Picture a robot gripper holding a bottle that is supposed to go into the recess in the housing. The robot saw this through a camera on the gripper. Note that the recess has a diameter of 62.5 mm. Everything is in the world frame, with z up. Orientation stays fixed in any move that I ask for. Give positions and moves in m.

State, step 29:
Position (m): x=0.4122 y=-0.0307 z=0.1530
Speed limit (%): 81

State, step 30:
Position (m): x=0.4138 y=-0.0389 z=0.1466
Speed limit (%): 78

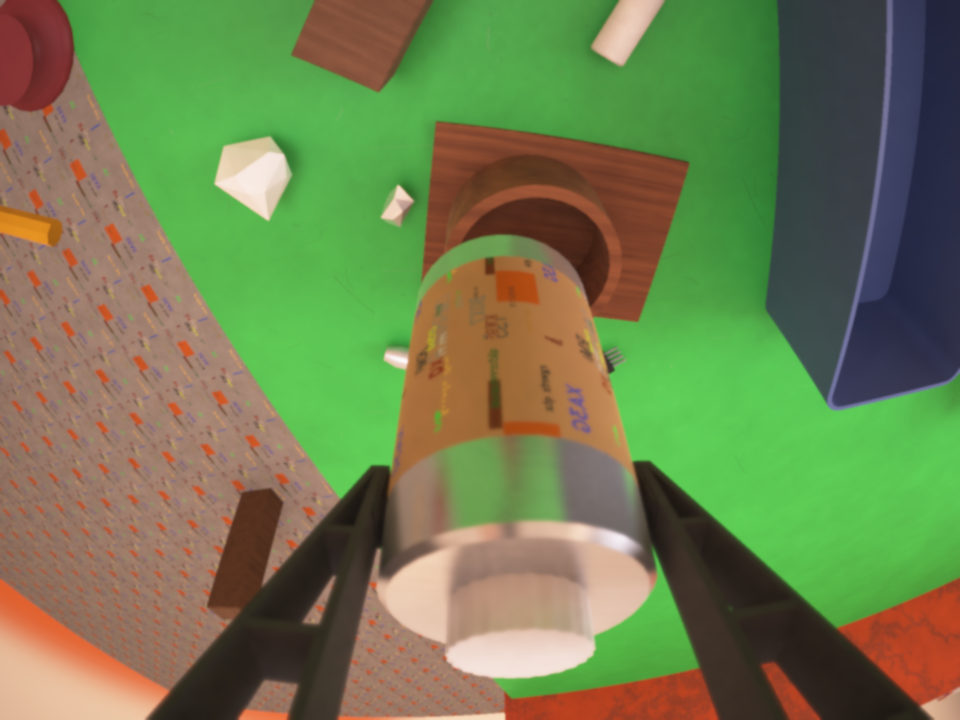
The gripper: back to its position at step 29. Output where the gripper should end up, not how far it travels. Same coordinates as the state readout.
x=0.4122 y=-0.0307 z=0.1530

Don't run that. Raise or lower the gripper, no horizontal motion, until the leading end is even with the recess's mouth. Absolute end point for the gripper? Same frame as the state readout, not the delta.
x=0.4138 y=-0.0389 z=0.1204
